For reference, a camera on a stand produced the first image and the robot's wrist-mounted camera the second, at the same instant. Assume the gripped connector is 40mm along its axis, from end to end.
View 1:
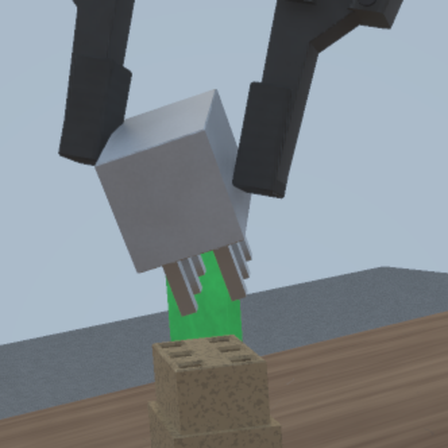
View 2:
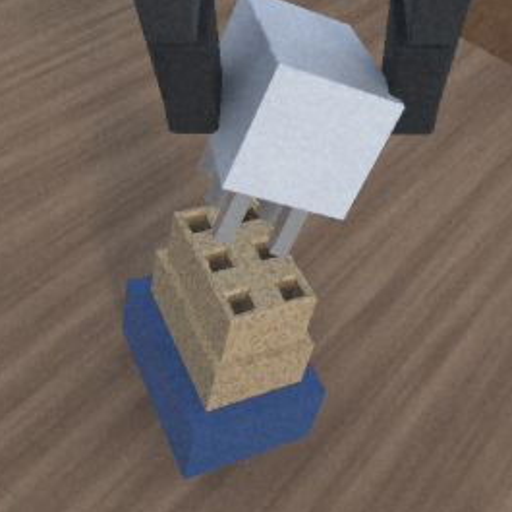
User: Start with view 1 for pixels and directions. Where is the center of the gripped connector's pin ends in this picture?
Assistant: [218, 284]
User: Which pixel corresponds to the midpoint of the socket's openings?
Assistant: [206, 351]
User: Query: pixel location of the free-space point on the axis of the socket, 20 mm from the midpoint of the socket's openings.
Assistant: [200, 267]
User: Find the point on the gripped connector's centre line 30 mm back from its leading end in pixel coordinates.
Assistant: [173, 166]
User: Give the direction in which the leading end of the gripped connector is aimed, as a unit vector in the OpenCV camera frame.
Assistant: [0.33, 0.86, 0.40]
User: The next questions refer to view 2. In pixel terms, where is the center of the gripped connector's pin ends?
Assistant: [239, 209]
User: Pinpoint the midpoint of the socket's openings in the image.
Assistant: [243, 253]
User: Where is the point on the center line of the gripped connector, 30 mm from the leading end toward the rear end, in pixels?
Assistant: [297, 86]
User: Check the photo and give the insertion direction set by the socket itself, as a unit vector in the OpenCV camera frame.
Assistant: [-0.21, 0.72, 0.66]
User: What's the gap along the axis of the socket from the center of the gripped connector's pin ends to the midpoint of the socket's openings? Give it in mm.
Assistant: 15.4 mm
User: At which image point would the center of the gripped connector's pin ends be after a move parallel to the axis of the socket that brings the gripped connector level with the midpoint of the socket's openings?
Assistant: [228, 258]
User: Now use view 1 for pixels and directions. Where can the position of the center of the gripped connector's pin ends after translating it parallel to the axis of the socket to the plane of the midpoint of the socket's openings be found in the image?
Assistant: [222, 349]
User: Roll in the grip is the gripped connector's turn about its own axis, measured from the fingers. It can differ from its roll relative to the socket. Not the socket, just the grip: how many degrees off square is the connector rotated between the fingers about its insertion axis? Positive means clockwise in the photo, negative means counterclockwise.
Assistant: -14°
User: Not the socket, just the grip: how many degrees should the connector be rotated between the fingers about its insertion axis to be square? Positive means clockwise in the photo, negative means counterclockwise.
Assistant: 14°
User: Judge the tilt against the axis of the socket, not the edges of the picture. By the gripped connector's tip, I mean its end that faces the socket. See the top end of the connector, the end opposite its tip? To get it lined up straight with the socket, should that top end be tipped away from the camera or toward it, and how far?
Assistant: Away from the camera, 10 degrees.
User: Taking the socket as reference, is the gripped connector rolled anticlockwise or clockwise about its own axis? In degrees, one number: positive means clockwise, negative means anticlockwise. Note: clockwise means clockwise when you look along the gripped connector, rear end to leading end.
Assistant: 18
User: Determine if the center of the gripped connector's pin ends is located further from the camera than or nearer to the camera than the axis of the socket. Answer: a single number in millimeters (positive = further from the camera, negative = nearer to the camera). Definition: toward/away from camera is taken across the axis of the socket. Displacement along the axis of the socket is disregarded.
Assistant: 1.0
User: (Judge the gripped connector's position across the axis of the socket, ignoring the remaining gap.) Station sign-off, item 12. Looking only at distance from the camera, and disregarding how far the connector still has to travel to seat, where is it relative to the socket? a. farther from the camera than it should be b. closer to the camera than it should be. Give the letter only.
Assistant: a
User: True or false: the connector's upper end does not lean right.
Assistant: true
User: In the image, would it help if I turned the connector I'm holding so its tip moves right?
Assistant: No
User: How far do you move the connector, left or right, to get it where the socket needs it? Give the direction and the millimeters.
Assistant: 3.9 mm left
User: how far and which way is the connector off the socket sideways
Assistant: 3.9 mm right
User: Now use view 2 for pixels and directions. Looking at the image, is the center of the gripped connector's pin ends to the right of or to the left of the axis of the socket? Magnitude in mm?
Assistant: Left, 3.1 mm
